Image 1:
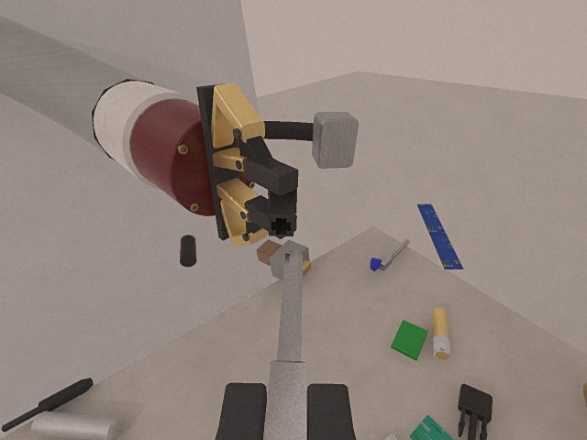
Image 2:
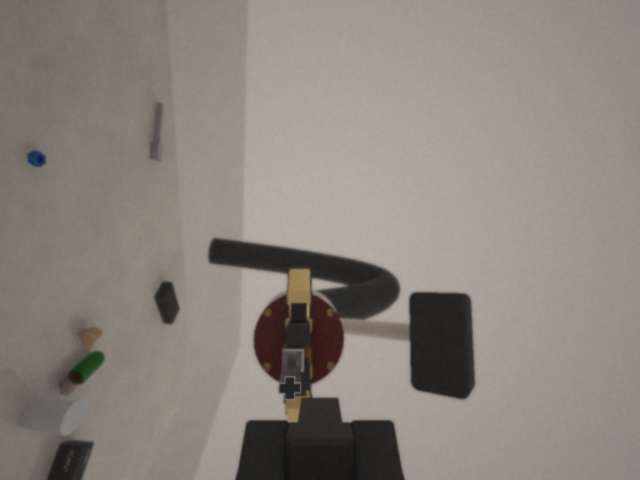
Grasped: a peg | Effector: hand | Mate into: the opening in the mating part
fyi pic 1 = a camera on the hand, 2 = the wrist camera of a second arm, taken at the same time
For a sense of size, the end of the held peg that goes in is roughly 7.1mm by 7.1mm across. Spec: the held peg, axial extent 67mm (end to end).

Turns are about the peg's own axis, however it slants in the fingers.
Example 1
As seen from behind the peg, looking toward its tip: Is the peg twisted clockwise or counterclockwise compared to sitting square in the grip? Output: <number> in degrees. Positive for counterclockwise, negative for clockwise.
0.1
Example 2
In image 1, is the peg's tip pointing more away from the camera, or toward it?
away
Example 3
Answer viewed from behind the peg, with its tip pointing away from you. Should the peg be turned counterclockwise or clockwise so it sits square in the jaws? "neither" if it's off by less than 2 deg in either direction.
neither
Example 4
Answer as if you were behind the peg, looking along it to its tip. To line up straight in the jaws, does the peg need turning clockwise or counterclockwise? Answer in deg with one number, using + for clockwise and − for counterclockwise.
0.1
